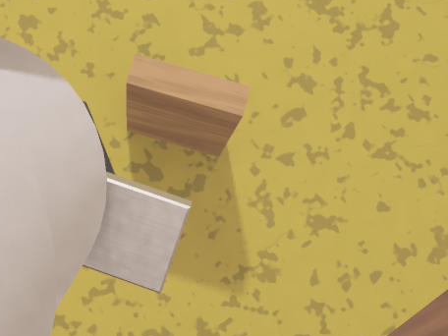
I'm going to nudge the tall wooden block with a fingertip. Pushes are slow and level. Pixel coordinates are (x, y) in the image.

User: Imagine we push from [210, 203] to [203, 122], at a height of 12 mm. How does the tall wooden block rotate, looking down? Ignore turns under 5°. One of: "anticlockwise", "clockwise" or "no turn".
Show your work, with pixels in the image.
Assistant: In the image, it goes mostly up.
The center of mass is at [181, 111]. Projected to the push's height, it's at [177, 126].
The push's line passes right of the center of mass.
Pushing up, right of the center of mass, turns it counterclockwise.
Answer: anticlockwise
